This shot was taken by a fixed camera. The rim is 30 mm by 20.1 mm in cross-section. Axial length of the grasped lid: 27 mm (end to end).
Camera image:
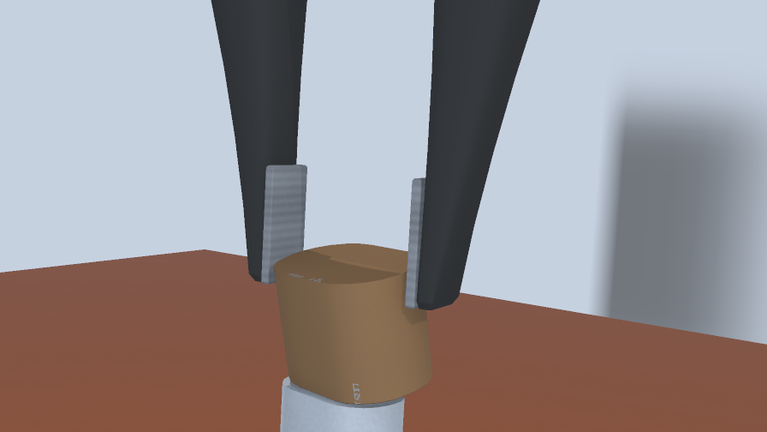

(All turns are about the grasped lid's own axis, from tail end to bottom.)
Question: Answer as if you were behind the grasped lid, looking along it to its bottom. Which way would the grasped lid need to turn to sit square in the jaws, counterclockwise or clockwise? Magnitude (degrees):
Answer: counterclockwise, 16.9°
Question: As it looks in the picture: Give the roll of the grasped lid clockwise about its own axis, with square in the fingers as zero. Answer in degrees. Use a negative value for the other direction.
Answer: 16.9
